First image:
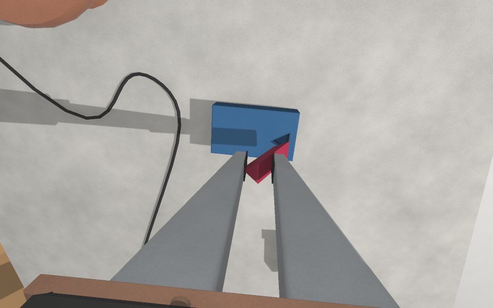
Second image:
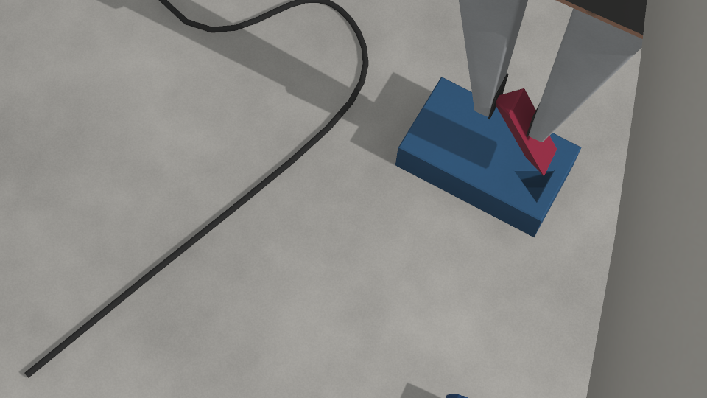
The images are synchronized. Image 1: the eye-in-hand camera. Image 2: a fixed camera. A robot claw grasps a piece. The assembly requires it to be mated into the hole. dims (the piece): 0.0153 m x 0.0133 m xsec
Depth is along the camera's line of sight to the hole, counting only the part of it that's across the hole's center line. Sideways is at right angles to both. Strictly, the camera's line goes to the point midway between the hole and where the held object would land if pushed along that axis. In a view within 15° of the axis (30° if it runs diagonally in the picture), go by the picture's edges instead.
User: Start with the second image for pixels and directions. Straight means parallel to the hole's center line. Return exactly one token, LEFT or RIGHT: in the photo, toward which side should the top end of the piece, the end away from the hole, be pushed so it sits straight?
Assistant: RIGHT

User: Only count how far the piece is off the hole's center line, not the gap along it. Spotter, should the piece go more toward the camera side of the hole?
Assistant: Yes

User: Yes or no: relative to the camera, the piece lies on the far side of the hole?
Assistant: Yes
